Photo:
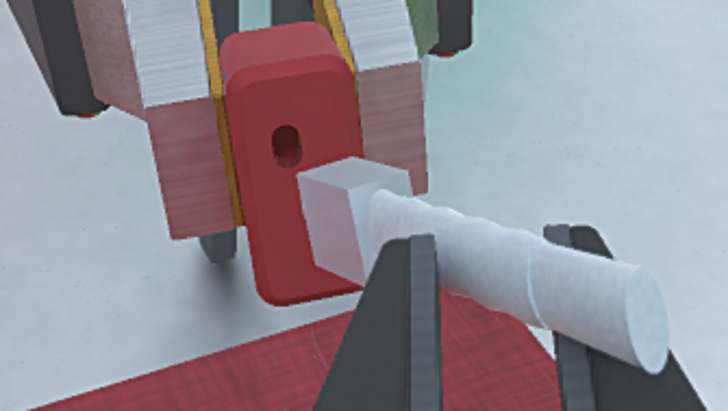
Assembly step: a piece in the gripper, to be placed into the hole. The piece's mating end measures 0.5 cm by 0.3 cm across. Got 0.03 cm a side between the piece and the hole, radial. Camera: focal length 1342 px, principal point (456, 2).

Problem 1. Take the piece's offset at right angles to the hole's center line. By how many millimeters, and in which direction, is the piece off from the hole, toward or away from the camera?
1.9 mm toward the camera

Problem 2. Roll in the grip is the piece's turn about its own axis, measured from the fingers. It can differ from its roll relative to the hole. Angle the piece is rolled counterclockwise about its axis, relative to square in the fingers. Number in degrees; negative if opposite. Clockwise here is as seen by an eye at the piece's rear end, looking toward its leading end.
8

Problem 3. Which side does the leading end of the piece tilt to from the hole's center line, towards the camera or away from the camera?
Away

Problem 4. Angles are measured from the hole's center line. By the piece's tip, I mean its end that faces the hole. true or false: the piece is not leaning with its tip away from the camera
false

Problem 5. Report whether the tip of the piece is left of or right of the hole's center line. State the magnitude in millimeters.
Right, 1.0 mm

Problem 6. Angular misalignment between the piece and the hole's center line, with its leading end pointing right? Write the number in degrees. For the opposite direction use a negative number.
-19

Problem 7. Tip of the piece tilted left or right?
Left

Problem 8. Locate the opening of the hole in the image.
(287, 146)

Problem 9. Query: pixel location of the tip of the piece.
(315, 203)

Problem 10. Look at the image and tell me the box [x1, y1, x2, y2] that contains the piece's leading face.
[299, 179, 330, 227]

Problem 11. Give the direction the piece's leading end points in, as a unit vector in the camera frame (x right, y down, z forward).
[-0.48, 0.00, 0.88]

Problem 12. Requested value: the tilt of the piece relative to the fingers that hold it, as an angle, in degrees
40°

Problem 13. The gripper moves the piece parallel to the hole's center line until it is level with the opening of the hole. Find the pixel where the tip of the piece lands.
(290, 129)

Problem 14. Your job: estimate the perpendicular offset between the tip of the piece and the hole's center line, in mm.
2.1 mm
